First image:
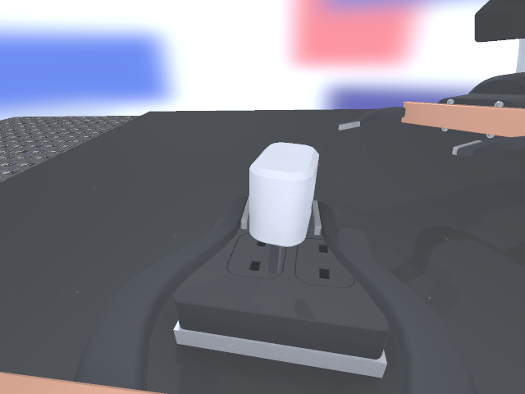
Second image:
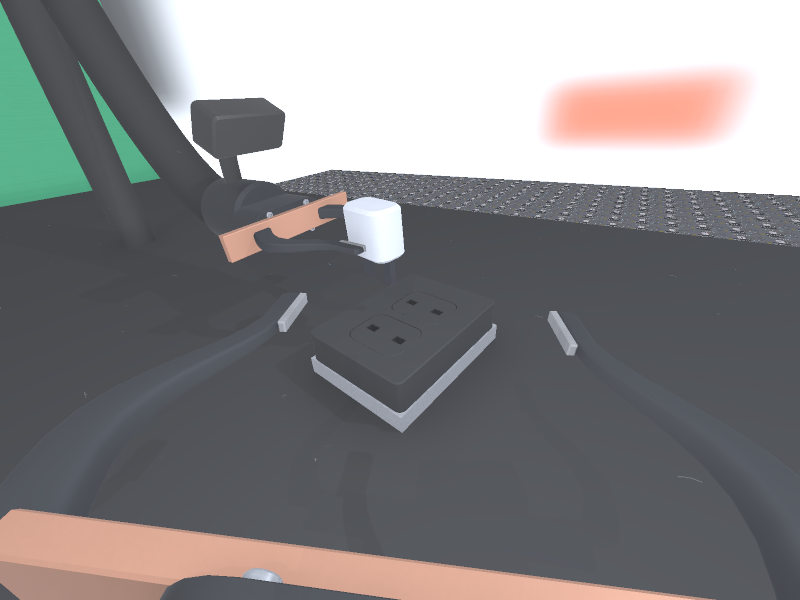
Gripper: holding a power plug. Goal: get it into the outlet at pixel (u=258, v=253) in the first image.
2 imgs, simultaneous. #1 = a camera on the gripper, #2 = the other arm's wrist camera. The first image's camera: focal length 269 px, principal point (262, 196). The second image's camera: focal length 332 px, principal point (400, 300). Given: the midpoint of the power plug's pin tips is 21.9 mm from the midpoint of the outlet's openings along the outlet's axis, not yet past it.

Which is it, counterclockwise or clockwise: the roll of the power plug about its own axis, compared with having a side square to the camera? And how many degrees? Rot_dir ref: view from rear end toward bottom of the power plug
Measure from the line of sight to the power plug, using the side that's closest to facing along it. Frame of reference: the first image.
clockwise, 10 degrees

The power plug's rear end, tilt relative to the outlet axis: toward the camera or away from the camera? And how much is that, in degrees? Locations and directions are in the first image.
0 degrees

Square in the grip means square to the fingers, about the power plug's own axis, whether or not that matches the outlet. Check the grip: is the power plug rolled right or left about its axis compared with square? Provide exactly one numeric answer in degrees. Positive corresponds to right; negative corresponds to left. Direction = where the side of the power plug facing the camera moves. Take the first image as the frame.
-10

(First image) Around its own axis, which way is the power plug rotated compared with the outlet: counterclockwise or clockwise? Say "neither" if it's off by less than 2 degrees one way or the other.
clockwise

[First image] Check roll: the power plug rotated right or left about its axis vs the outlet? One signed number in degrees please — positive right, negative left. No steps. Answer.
-6

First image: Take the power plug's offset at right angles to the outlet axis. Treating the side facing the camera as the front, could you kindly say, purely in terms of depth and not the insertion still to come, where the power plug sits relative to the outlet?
In front of it

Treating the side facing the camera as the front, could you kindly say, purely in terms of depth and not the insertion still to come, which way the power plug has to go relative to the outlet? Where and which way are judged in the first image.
Toward the back

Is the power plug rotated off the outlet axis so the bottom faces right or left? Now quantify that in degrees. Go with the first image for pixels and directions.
left, 3 degrees

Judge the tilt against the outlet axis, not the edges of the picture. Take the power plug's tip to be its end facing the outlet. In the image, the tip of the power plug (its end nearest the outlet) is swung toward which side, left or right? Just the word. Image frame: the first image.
left

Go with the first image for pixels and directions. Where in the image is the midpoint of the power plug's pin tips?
(279, 254)

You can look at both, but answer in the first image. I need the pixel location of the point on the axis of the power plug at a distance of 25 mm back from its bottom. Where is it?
(282, 210)

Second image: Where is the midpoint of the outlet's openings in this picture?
(423, 306)

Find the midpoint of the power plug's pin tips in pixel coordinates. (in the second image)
(380, 278)

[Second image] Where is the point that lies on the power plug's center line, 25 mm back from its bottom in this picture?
(375, 243)

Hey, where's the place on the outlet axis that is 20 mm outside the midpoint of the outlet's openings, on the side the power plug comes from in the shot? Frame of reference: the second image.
(423, 281)

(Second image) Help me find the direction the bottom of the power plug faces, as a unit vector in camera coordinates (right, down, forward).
[0.09, 0.84, 0.53]

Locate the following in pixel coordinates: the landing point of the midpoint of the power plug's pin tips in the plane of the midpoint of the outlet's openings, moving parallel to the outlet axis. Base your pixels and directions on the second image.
(383, 305)

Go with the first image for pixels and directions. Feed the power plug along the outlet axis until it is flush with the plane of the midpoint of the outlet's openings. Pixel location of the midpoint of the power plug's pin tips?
(279, 286)

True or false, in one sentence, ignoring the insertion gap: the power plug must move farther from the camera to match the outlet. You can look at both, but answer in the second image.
False, it must not move farther from the camera.
